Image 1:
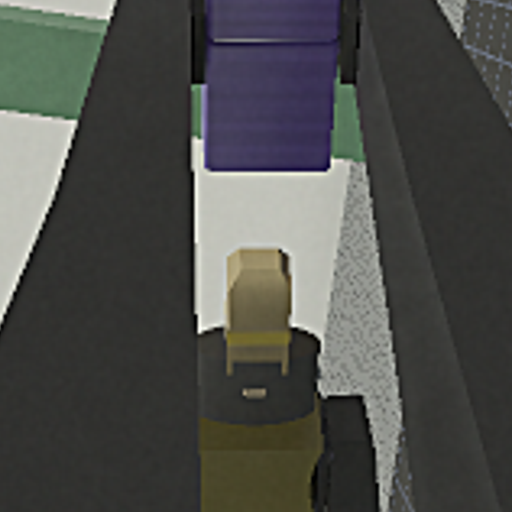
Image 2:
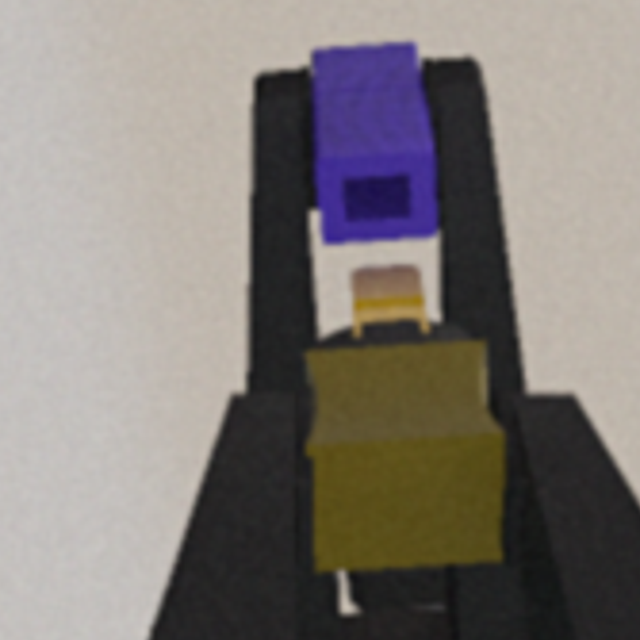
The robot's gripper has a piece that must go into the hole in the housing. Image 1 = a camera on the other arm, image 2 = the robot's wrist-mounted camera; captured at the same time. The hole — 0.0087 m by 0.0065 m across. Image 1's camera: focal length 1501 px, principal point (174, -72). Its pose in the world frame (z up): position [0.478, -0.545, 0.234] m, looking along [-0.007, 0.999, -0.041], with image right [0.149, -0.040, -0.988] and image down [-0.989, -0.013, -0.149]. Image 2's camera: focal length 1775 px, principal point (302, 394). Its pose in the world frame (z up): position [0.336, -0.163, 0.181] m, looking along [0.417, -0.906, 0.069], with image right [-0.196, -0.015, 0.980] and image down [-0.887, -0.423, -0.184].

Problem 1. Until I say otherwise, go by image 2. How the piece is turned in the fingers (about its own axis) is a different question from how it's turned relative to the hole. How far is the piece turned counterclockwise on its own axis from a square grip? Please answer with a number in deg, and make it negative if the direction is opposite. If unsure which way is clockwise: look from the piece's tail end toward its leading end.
4

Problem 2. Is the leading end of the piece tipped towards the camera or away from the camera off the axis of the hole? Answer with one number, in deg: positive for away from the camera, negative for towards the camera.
7

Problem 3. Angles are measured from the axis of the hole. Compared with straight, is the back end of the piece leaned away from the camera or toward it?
Toward the camera

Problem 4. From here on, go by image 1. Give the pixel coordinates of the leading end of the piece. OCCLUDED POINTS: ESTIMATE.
(260, 258)

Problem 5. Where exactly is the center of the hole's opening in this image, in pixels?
(264, 137)

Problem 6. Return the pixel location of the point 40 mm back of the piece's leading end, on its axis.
(251, 443)

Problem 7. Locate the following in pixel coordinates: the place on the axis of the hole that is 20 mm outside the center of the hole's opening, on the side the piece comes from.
(260, 261)

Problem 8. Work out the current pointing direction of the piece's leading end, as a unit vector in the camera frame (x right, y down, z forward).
[0.00, -0.80, -0.59]

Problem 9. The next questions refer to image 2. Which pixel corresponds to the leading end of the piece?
(385, 279)

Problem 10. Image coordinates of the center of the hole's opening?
(377, 198)

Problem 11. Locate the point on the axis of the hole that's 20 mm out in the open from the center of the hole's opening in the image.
(385, 281)

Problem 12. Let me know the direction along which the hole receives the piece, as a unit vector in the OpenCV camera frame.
[-0.02, -0.59, 0.81]

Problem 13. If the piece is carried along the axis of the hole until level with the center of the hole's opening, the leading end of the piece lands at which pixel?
(377, 199)

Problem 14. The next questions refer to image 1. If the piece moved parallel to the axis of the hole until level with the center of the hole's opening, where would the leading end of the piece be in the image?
(264, 138)
